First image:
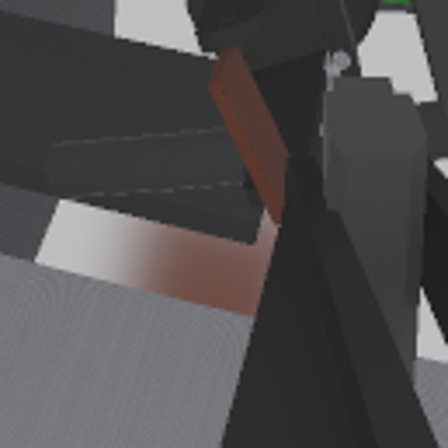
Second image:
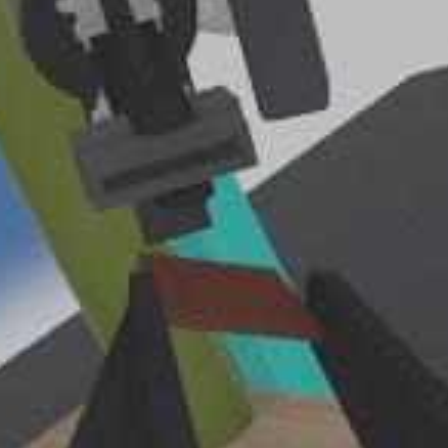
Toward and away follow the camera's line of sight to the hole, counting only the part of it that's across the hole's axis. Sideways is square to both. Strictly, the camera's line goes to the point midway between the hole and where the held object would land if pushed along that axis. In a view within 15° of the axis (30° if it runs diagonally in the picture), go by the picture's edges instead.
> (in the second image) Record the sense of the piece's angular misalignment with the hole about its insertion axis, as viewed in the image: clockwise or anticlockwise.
clockwise
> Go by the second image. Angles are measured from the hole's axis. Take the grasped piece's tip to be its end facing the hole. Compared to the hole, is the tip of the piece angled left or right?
Left.
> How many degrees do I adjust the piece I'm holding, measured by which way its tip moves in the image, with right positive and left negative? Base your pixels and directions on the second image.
2.1°
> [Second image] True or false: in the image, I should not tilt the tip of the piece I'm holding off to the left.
True
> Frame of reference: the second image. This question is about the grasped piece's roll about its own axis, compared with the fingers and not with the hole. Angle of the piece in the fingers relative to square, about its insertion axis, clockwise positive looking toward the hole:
+7.5°
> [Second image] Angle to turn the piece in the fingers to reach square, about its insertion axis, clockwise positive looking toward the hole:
-7.5°
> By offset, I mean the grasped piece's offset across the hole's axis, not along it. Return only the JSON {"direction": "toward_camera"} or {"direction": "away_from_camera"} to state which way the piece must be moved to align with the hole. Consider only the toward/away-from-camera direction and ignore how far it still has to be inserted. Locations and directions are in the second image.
{"direction": "toward_camera"}
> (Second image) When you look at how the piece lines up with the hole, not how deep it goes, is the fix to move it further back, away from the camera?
No
